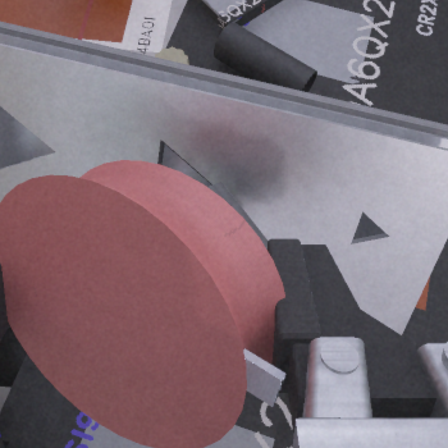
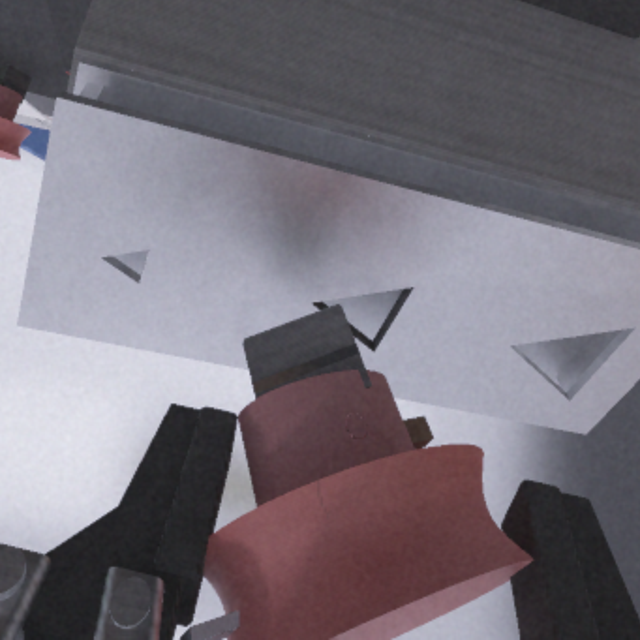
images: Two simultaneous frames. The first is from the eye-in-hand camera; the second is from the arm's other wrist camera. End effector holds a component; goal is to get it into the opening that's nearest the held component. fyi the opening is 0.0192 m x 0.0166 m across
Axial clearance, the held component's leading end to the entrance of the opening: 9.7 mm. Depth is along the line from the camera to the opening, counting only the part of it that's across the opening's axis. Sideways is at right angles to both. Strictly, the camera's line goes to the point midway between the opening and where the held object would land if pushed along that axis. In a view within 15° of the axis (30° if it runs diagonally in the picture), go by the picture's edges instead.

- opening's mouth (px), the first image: (178, 183)
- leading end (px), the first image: (232, 225)
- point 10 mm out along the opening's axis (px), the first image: (165, 199)
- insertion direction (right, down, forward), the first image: [0.15, -0.36, 0.92]
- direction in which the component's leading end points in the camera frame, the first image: [0.44, -0.17, 0.88]
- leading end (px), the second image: (295, 333)
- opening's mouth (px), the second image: (366, 315)
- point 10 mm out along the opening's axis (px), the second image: (372, 359)
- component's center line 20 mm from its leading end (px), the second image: (331, 451)
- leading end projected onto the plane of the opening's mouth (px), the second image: (294, 290)
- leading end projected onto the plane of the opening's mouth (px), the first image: (238, 207)

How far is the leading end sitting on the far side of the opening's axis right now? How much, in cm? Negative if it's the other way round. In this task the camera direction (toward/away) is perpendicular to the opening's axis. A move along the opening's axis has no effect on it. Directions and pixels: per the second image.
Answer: -0.89

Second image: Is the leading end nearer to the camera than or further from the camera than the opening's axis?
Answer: nearer

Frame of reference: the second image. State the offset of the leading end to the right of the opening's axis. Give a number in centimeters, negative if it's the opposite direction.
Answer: -1.41

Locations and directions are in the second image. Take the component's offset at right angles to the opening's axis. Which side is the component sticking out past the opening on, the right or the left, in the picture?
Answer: left

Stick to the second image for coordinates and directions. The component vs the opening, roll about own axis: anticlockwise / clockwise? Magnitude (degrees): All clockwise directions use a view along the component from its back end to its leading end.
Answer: 2 deg clockwise

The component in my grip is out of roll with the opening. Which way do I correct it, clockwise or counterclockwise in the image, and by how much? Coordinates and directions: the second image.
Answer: Counterclockwise, by 2°.

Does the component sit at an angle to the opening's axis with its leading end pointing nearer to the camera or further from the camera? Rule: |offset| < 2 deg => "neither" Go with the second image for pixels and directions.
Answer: nearer

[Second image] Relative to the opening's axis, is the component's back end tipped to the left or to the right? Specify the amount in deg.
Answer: 15 deg right

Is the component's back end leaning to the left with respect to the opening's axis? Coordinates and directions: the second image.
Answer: no

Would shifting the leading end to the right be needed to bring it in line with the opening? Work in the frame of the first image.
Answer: no

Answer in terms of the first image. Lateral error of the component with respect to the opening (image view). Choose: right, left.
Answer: Right
